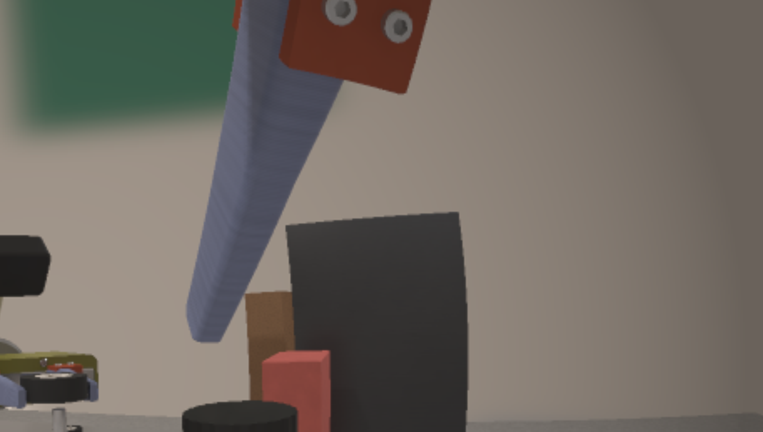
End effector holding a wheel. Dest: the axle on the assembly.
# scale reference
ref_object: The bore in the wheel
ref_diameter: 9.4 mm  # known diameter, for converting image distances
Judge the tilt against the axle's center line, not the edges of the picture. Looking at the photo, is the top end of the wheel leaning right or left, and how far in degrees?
Right, 3°
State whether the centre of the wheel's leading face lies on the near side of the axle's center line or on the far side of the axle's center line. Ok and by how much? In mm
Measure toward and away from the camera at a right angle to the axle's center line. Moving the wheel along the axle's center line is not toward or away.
Unclear from this view: probably between 12 mm to the near side and 8 mm to the far side. A closer look or another angle would help.
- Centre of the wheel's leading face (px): [54, 399]
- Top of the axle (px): [58, 409]
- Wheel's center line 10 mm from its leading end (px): [53, 379]
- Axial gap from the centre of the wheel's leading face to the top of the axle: 5 mm
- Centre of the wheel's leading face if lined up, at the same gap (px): [57, 400]
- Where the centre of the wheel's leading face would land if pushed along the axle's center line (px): [55, 407]
